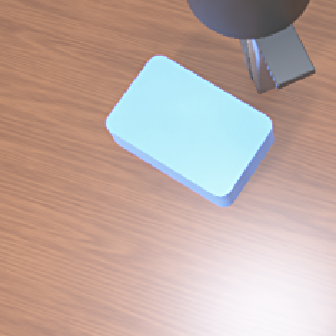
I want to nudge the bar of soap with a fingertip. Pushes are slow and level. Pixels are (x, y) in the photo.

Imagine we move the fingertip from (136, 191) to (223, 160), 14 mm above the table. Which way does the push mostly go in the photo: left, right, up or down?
right

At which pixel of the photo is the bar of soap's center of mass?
(191, 130)

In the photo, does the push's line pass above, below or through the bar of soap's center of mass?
Below it

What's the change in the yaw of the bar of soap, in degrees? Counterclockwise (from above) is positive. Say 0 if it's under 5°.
32
